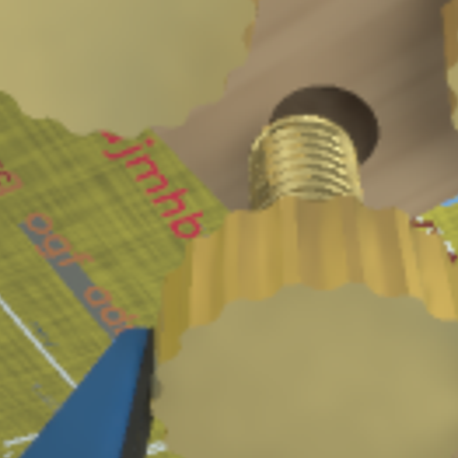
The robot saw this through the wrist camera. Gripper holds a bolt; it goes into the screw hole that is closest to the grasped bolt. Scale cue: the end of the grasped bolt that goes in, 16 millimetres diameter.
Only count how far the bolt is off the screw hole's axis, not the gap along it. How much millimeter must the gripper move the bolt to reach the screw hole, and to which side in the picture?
2.7 mm to the right
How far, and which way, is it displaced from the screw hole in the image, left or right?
2.7 mm left
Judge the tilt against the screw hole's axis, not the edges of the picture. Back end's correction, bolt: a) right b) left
b
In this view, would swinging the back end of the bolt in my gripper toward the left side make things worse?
No
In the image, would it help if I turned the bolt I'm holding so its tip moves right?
Yes
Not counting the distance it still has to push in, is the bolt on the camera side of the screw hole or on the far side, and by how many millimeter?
On the far side, 2.6 mm.
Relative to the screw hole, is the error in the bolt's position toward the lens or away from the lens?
Away from the lens
